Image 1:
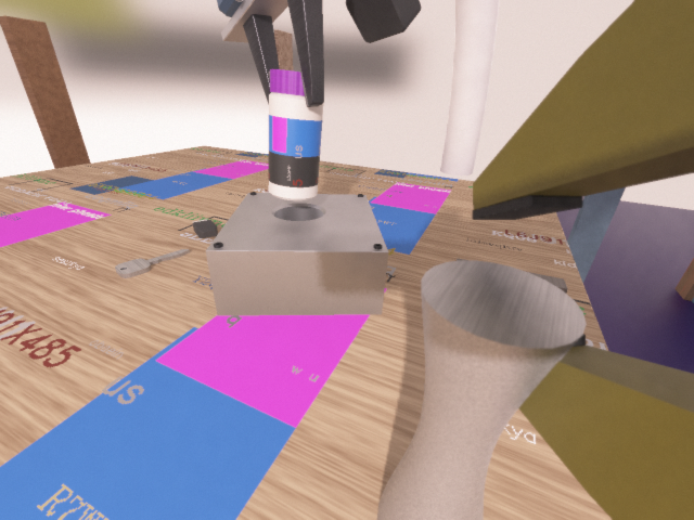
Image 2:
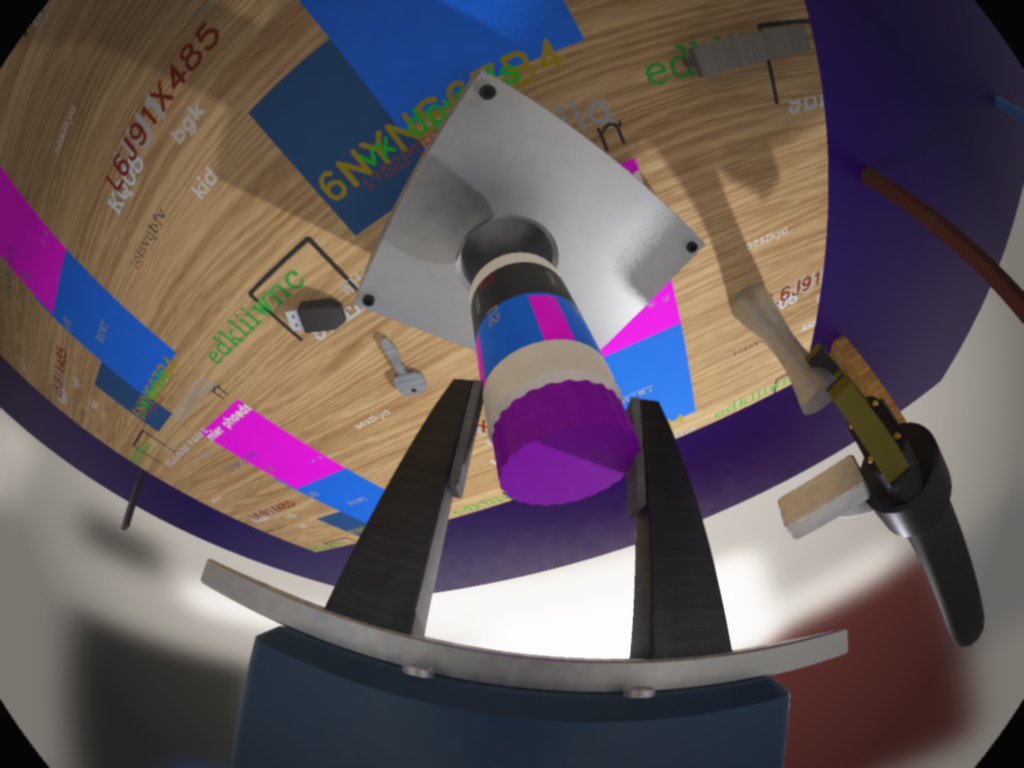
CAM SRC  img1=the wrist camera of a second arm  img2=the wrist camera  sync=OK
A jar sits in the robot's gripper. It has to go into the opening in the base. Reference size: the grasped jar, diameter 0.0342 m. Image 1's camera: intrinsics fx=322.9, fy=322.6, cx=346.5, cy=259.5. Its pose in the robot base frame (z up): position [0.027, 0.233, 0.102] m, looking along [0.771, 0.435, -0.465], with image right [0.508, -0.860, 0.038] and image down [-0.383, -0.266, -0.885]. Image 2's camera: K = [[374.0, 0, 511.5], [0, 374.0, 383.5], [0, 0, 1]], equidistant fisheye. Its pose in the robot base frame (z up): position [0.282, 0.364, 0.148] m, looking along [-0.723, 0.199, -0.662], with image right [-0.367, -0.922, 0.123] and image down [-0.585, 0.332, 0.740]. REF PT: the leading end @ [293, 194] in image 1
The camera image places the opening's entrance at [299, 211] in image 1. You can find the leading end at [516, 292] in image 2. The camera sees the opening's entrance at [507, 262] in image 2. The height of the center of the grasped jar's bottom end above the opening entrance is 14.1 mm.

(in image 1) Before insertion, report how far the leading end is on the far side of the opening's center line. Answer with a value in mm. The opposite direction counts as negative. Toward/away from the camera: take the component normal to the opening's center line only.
-4

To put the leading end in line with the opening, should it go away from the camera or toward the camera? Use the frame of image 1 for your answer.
away
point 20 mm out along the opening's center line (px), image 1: [298, 184]
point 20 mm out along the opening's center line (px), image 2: [514, 290]
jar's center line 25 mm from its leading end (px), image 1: [294, 158]

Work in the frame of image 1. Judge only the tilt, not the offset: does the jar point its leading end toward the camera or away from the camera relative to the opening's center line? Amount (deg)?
0°

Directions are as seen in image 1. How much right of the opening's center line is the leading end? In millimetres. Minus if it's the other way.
-4

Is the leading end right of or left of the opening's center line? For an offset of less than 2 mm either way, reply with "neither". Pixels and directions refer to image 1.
left
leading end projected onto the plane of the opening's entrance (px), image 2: [511, 273]

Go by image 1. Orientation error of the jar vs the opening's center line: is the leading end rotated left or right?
left

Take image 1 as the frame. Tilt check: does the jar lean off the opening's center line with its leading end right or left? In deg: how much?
4° left
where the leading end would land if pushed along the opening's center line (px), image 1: [293, 213]
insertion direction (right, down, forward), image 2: [-0.12, -0.74, 0.66]
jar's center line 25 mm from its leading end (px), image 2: [529, 332]
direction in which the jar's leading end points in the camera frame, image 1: [-0.11, 0.89, 0.45]
